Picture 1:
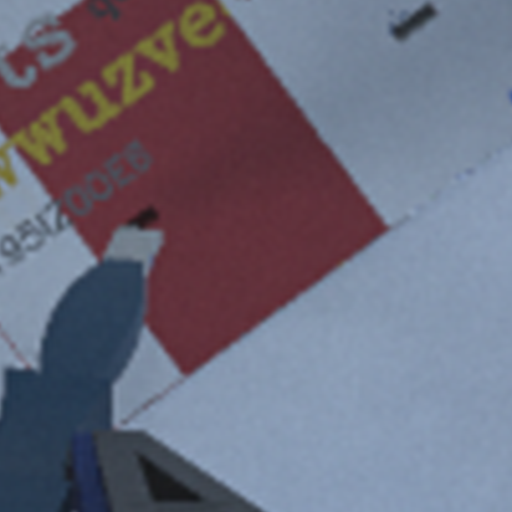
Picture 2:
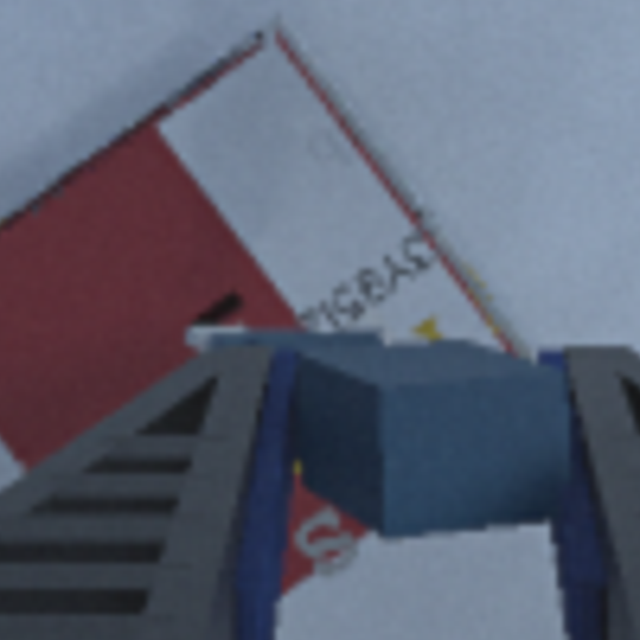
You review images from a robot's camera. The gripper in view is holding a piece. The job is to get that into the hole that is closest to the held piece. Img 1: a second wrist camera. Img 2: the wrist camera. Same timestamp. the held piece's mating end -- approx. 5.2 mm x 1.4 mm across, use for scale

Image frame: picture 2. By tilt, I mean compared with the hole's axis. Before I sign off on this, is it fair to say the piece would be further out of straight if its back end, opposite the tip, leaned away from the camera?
No
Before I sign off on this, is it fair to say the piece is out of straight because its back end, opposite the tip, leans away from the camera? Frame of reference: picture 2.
No
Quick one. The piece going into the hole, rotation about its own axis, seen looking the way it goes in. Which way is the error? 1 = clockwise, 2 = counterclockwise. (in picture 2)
1
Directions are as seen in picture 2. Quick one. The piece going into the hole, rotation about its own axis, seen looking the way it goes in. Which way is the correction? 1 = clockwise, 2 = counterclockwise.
2
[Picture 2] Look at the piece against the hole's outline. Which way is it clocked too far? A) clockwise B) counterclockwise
A
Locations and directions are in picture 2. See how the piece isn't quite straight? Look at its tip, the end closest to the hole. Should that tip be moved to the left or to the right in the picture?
Right
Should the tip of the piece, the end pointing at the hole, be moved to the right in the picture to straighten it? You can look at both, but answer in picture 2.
Yes
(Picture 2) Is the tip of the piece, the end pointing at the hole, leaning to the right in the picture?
No
